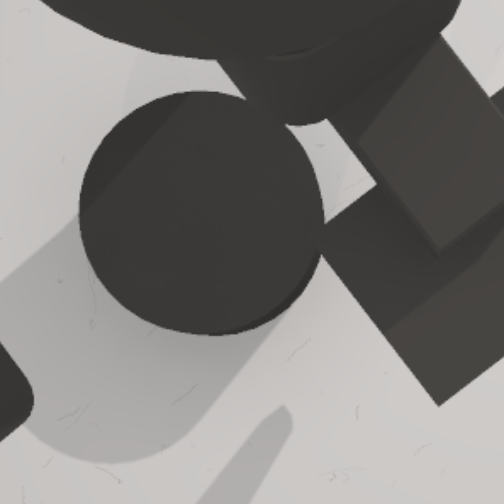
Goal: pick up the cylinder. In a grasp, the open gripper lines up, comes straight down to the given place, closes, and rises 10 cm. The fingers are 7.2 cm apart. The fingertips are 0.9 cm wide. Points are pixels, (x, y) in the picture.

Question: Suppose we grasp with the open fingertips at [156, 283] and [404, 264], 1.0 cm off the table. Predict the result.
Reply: A finger hits the cylinder on the way in.
